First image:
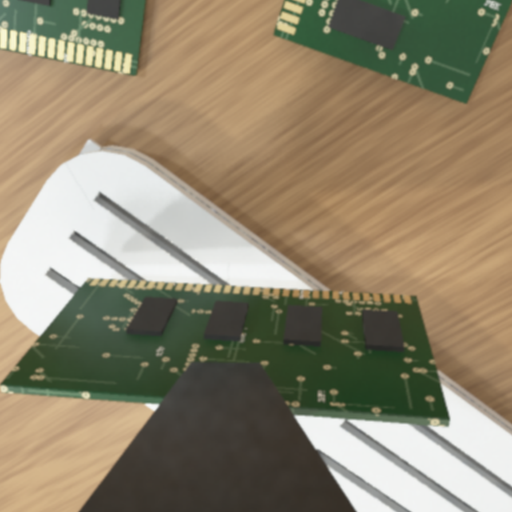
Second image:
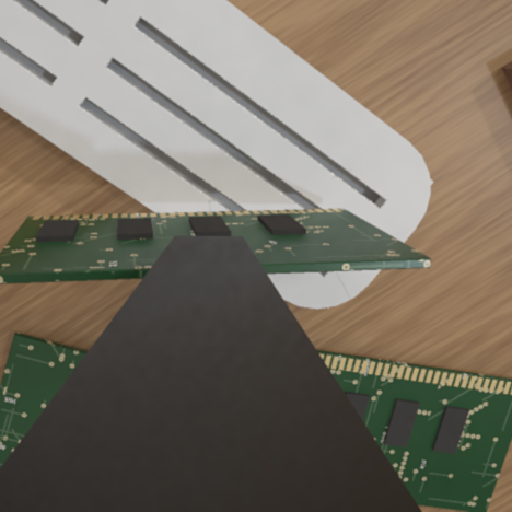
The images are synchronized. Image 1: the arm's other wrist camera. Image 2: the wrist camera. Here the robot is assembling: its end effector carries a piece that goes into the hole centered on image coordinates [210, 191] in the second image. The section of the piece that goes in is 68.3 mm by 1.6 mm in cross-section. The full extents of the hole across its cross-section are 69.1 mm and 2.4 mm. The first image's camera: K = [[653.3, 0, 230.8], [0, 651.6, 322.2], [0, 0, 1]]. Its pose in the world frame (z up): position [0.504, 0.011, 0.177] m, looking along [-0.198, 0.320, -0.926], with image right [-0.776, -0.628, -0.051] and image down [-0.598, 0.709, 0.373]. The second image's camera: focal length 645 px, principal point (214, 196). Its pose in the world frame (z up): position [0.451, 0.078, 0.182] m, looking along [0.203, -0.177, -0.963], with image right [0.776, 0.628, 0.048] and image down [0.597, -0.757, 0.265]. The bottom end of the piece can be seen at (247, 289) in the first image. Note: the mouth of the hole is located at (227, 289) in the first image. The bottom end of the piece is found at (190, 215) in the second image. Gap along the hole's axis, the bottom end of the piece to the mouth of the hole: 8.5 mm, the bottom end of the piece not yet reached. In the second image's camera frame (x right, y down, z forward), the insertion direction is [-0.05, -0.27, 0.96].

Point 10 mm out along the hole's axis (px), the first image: (225, 305)
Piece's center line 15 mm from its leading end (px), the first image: (238, 322)
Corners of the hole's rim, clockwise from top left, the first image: (101, 193), (349, 370), (342, 377), (95, 202)
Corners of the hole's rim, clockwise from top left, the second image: (87, 98), (328, 268), (321, 275), (81, 107)
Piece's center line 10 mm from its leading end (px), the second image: (195, 225)
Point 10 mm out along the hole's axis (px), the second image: (212, 203)
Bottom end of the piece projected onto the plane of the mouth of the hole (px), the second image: (190, 204)
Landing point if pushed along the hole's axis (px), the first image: (248, 276)
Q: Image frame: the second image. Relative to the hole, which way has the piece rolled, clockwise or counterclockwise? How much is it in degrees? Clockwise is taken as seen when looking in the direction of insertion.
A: 36° counterclockwise
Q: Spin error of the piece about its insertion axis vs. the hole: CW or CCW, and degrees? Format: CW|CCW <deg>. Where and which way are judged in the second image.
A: CCW 36
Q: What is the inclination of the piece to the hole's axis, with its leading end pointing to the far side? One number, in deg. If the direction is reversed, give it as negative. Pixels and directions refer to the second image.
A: +5
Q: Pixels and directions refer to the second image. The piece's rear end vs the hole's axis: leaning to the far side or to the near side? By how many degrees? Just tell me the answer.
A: 5° to the near side
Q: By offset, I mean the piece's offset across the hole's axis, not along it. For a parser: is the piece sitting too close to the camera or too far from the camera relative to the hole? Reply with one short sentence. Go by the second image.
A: It is too far from the camera.
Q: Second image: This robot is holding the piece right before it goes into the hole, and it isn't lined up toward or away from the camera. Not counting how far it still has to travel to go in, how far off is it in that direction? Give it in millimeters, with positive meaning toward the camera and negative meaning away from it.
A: -2.6 mm
